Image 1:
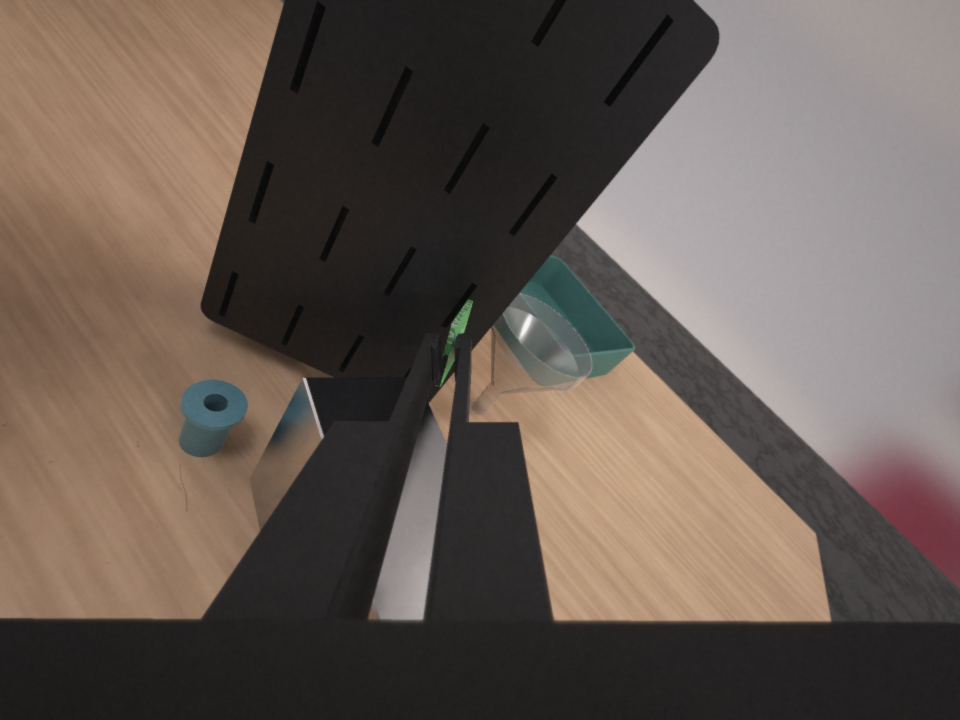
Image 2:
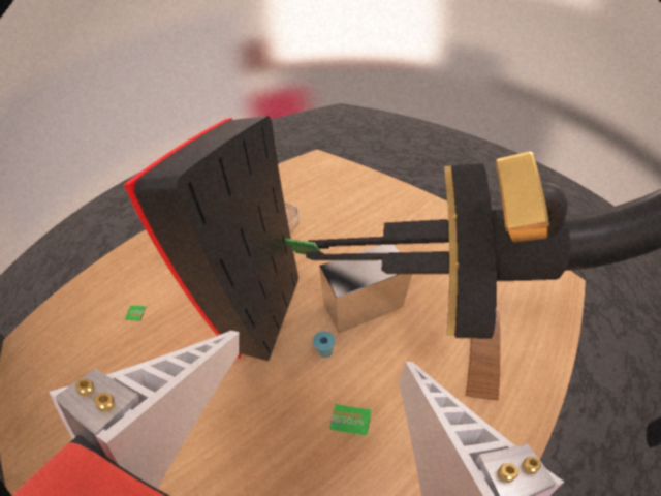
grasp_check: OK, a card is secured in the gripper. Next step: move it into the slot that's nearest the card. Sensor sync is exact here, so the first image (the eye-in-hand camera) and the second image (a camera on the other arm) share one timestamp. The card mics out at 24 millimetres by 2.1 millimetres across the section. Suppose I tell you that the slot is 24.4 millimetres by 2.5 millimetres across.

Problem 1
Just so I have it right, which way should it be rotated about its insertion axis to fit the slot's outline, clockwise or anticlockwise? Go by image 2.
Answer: Clockwise
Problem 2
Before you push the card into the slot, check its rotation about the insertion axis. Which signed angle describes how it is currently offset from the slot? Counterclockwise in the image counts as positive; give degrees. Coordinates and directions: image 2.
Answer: +19°
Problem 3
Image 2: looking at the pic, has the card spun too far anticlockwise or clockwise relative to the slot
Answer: anticlockwise
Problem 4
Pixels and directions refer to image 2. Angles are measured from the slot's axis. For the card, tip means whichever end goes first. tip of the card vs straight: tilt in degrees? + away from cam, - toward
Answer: +17°
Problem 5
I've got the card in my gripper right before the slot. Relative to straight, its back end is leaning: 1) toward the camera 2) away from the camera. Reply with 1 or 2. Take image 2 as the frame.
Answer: 1
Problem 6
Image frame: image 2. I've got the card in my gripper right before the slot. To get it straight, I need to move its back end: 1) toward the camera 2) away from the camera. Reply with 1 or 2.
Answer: 2
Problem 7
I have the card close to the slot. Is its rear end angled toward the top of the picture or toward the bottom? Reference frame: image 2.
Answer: Bottom
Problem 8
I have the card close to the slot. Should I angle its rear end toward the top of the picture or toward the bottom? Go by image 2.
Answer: Top
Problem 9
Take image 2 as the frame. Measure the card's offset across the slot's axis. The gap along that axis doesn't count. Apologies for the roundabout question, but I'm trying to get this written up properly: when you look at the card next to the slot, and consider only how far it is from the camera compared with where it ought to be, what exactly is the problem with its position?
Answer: It's too far from the camera
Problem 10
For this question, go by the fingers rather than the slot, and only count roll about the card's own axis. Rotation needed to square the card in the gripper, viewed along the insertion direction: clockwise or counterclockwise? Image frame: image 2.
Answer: Counterclockwise
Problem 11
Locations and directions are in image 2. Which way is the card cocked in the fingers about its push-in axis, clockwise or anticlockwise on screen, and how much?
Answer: clockwise, 16°
